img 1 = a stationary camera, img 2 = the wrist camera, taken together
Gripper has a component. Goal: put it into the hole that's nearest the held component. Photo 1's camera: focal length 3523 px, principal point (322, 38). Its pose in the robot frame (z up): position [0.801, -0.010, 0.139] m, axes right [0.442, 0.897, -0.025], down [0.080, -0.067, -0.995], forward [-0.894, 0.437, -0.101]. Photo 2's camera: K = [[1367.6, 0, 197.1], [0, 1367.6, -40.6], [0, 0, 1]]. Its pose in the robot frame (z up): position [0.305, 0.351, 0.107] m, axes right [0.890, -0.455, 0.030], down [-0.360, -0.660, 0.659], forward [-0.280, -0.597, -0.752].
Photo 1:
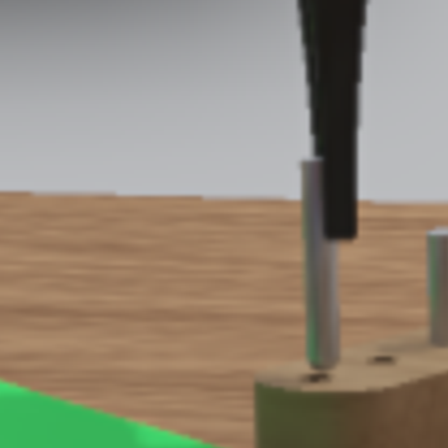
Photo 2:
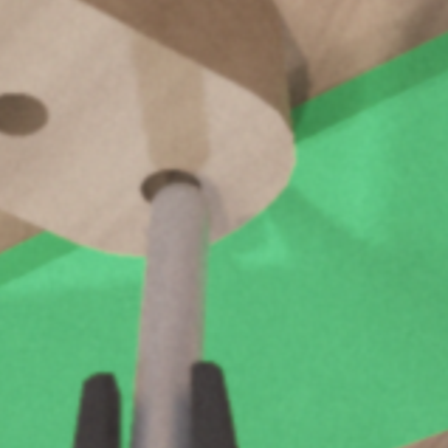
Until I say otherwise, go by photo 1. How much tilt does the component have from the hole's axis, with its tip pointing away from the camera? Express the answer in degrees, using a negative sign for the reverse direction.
-4
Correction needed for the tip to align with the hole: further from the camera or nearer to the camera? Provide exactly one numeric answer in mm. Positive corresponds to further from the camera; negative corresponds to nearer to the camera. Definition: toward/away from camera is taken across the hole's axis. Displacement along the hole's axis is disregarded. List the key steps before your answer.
Photo 1: tip at (324, 371), hole at (316, 378)
Photo 2: tip at (182, 190), hole at (170, 189)
Let g be the gap along the axis, d the offset away from photo 1's camera, and s the offset to the right in photo 1
s ≈ 1.4 mm
In photo 1 it looks 1.1 mm out along the axis: 0.98 g + 0.2 d = 1.1
In photo 2 it looks 1.1 mm across the axis (right is positive): -1.0 d - 0.02 s = 1.1
Solving: g = 1.4 mm, d = -1.1 mm
Answer: 1.1
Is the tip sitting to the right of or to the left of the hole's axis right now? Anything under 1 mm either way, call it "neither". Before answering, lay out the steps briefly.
Tip at (324, 371), hole at (316, 378)
Gap along the axis ≈ 1.3 mm
Pushed straight in, it lands at (324, 379)
Its miss has a component of 8.0 px to the right
Scale that way ≈ 5.73 px/mm
Offset = 8.0 / 5.73 = 1.4 mm
Answer: right
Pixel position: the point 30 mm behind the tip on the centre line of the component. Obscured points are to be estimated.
(318, 198)
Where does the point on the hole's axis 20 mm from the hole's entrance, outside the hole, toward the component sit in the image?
(313, 263)
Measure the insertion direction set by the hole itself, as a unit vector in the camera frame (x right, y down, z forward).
[0.02, 0.99, 0.10]
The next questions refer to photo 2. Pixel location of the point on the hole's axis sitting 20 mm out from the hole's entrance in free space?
(174, 363)
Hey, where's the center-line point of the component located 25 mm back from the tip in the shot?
(165, 419)
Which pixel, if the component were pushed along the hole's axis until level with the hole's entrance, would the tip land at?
(181, 179)
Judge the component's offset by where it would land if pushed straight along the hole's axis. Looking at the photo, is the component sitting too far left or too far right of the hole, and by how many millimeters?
Too far right, 1.1 mm
